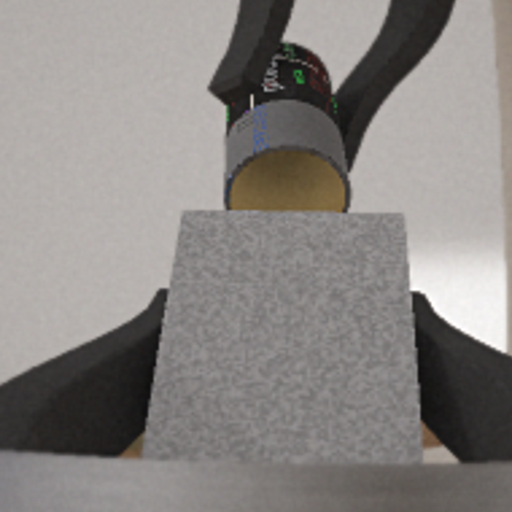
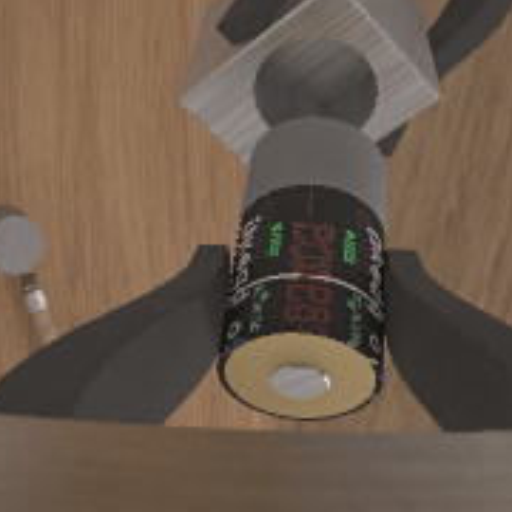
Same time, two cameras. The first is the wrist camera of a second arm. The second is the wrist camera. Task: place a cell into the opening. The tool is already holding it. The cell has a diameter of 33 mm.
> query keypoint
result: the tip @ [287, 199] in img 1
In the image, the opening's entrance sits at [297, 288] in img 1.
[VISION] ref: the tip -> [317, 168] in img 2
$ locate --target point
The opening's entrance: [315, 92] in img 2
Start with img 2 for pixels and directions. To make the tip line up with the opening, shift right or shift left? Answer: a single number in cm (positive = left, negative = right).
+0.07
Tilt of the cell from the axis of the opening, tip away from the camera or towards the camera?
Towards
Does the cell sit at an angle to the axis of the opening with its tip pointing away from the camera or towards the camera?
Towards
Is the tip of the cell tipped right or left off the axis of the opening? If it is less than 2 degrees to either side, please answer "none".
Right
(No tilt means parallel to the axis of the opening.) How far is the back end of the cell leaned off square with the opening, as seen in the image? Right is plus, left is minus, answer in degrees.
-3°
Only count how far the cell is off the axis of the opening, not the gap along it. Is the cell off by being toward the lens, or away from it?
Away from the lens, 3.8 mm.
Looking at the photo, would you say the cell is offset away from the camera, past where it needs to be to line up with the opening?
Yes
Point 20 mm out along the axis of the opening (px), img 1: [299, 225]
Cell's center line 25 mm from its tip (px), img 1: [283, 147]
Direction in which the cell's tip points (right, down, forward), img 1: [0.04, 0.62, -0.78]
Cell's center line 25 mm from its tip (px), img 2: [310, 244]
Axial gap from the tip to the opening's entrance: 3.14 cm
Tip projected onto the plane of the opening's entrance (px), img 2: [318, 104]
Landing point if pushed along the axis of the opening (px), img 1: [282, 293]
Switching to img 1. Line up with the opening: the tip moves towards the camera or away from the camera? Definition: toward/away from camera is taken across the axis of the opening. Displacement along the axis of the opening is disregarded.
Towards
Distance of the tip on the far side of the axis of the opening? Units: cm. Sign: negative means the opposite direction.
+0.21
